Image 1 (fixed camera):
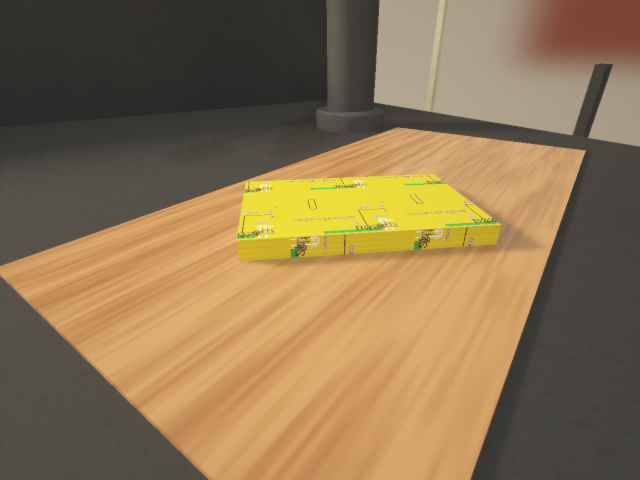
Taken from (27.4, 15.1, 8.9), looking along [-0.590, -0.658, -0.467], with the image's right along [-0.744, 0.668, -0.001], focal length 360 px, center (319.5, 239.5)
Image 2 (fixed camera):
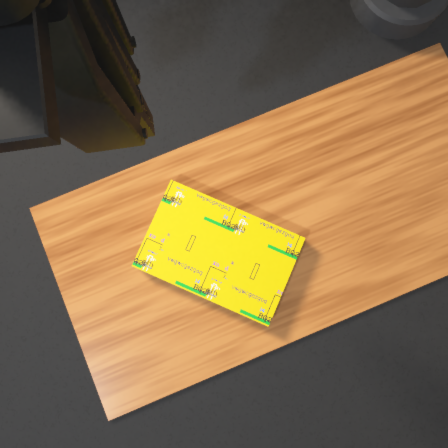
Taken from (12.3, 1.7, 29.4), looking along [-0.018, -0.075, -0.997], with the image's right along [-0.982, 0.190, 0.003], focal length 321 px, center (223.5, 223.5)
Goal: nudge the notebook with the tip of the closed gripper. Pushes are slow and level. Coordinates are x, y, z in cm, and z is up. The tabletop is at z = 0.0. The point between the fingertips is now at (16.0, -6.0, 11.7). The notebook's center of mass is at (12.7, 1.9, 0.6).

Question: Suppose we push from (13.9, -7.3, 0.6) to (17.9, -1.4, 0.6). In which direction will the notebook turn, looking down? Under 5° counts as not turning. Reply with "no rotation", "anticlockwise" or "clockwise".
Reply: anticlockwise
